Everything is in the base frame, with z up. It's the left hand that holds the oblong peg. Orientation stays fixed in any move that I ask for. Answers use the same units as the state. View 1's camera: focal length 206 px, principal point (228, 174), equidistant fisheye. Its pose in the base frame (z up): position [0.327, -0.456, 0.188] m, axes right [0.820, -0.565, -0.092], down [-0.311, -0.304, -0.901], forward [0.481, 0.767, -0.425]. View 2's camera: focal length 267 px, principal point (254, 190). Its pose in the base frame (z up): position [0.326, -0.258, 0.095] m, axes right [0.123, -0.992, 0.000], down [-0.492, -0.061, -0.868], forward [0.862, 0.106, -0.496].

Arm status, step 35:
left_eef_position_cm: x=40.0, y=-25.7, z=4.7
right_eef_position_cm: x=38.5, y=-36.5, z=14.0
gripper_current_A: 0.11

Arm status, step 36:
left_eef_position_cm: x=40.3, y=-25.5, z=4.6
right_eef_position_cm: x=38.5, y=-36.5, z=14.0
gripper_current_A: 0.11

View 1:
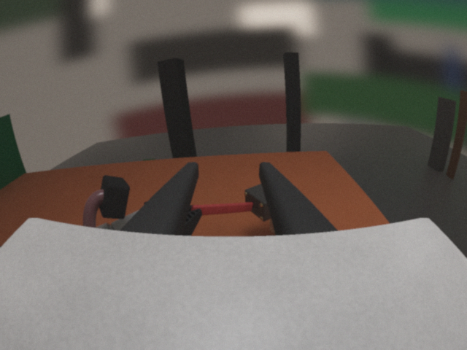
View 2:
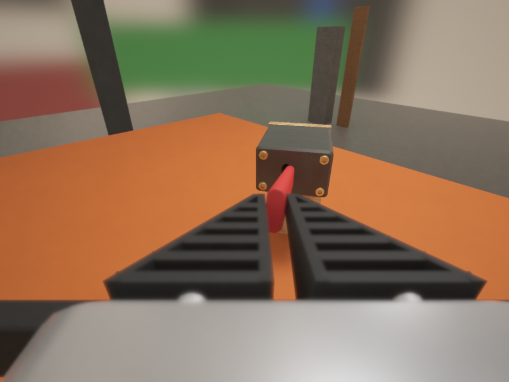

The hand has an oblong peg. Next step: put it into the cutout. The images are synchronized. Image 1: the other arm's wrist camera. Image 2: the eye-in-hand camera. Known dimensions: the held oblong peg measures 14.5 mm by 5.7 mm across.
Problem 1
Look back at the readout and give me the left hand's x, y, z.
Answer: x=40.3, y=-25.5, z=4.6

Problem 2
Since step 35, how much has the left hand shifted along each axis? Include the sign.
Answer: x=0.3, y=0.2, z=-0.1

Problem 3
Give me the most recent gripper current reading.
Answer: 0.11 A

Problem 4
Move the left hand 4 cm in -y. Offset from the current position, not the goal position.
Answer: x=0.0, y=-4.0, z=0.0
